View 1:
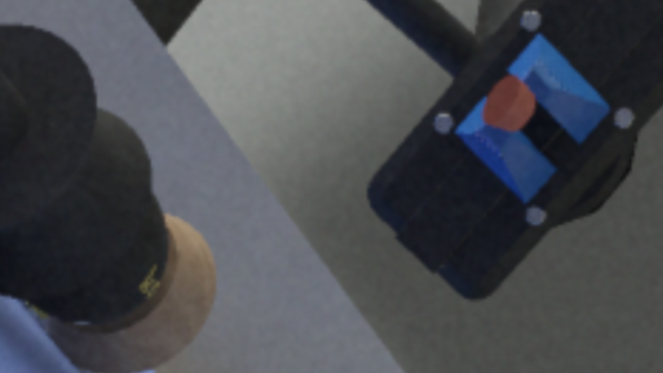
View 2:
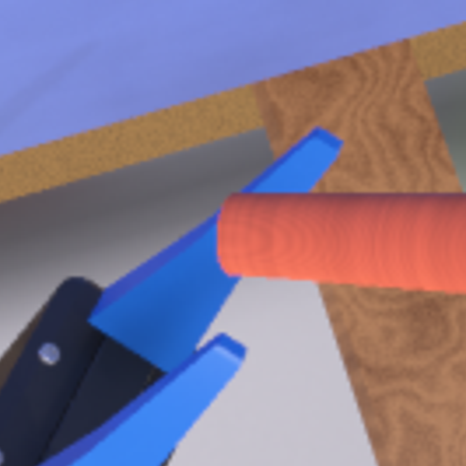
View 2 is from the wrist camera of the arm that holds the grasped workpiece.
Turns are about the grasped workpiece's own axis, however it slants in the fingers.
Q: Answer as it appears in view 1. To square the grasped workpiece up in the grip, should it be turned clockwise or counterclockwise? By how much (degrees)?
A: 7° clockwise
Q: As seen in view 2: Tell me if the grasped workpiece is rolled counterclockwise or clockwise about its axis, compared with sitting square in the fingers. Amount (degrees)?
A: 7° clockwise
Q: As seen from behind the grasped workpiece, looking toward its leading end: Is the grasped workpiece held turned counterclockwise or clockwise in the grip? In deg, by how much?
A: 7° clockwise
